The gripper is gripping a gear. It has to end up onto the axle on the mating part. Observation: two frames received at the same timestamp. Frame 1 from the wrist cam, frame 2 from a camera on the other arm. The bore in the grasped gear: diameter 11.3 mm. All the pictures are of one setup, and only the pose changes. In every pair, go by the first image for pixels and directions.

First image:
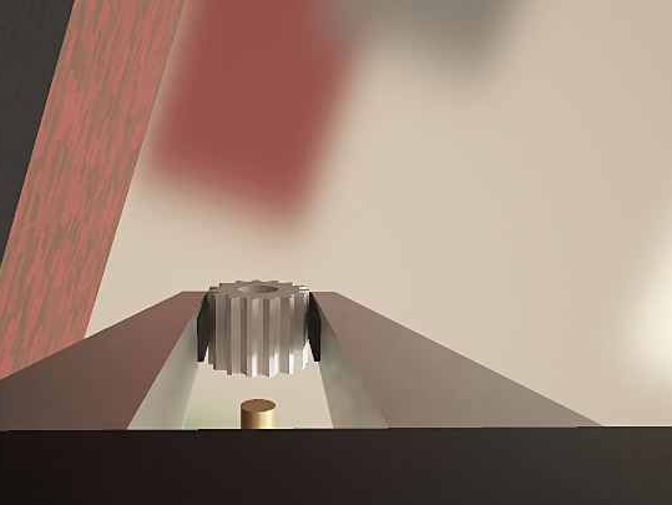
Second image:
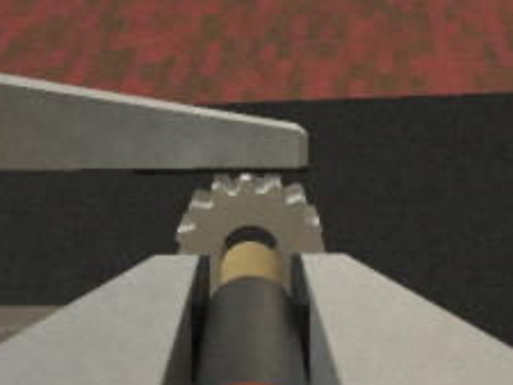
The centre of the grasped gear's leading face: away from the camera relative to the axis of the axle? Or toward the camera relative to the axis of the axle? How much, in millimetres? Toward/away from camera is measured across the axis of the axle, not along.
0.0 mm

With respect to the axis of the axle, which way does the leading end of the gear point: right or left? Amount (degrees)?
0°
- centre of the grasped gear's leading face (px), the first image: (258, 361)
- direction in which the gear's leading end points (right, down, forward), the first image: [-0.01, 0.98, 0.21]
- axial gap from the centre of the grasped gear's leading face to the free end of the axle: 13.4 mm

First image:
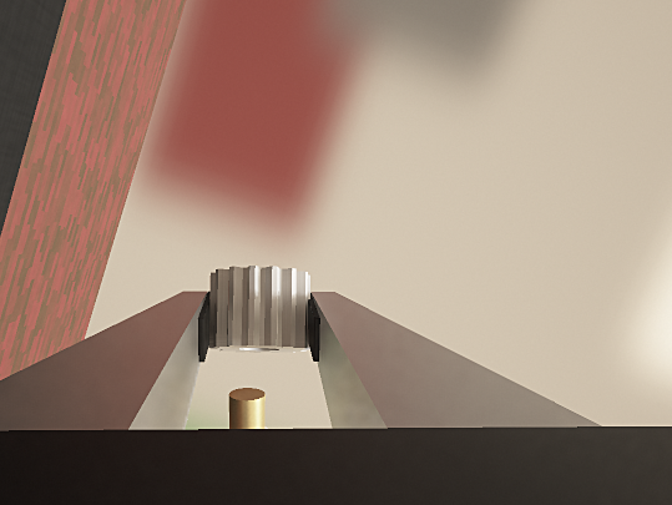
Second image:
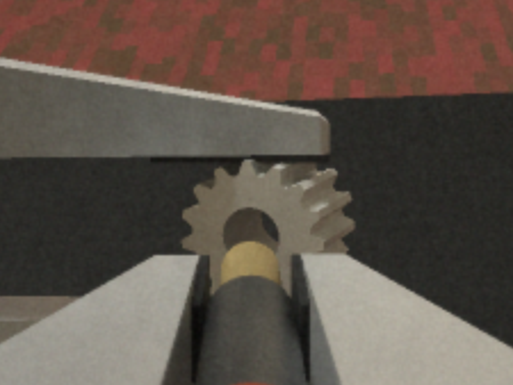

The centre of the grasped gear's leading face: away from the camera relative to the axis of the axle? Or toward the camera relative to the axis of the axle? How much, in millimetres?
0.1 mm away

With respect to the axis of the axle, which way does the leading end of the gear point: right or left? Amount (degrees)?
1° left
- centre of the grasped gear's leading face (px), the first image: (259, 349)
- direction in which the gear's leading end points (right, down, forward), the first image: [-0.01, 0.99, -0.15]
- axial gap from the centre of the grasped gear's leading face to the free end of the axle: 13.1 mm

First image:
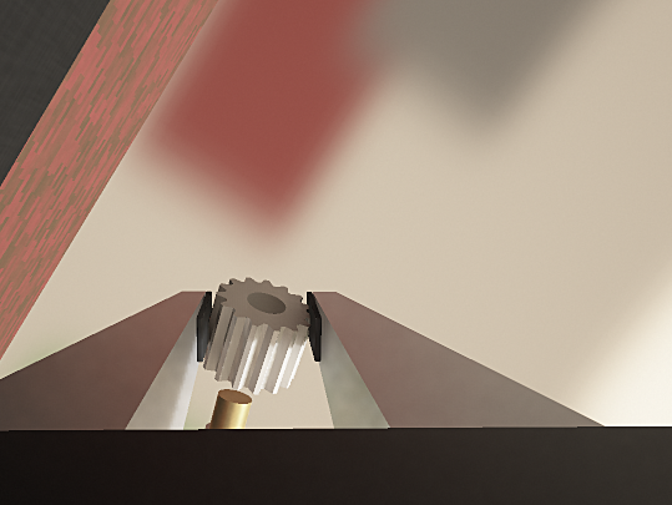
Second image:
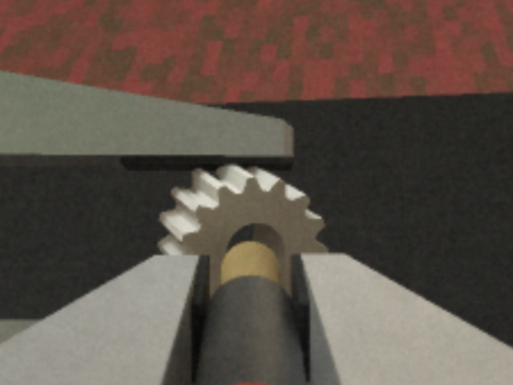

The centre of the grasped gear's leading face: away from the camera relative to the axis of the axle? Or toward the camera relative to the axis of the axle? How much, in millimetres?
1.1 mm away

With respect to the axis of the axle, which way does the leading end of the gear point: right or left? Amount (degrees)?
2° left
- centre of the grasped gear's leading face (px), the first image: (247, 363)
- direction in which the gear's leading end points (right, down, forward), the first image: [-0.29, 0.85, 0.45]
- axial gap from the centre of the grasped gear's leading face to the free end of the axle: 10.3 mm
